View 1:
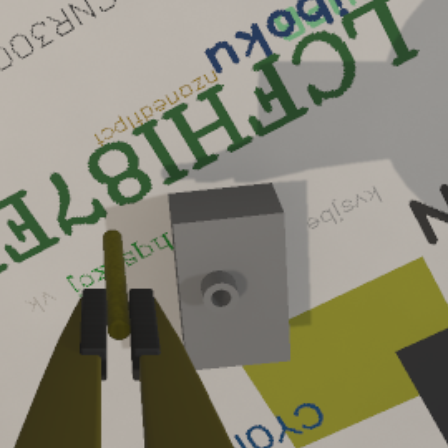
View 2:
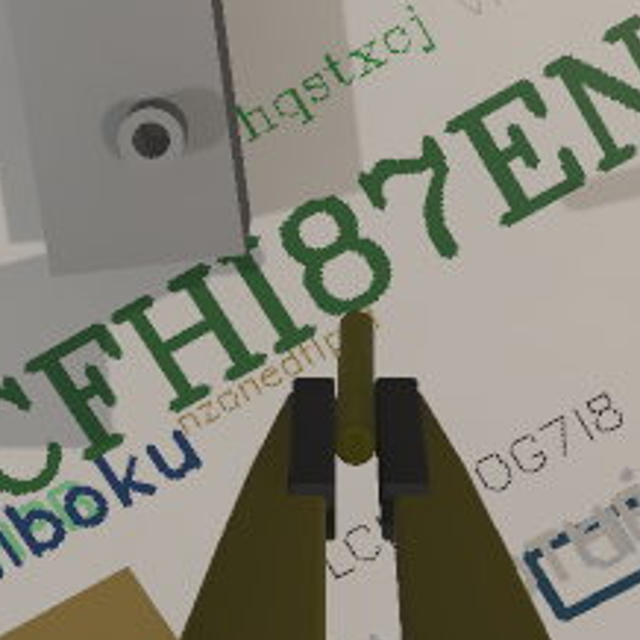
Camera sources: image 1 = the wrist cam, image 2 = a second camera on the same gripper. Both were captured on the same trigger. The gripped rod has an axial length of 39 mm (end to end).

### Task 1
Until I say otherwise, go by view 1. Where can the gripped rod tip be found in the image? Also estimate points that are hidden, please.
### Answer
(112, 236)
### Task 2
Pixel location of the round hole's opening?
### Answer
(221, 298)
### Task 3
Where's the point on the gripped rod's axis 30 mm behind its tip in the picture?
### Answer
(117, 306)
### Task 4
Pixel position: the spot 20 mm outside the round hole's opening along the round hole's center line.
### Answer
(231, 344)
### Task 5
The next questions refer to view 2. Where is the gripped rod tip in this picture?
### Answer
(356, 324)
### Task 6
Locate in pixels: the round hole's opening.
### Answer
(151, 140)
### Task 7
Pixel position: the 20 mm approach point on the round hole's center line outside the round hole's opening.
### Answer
(134, 178)
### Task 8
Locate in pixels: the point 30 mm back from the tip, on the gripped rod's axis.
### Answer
(355, 415)
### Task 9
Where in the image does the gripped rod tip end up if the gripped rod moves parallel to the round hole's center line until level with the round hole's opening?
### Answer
(355, 301)
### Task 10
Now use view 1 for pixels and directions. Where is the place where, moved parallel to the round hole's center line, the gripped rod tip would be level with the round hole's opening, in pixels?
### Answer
(111, 218)
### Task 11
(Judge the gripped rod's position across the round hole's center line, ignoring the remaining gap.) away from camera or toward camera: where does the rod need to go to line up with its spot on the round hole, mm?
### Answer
away from camera, 29.7 mm
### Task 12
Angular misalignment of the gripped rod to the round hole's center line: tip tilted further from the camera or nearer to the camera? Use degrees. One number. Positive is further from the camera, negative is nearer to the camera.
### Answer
-0.3
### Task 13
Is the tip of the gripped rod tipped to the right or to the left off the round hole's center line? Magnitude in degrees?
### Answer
Left, 1.3°
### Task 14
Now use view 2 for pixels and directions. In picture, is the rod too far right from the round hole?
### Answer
Yes
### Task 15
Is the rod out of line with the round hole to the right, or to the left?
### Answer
right
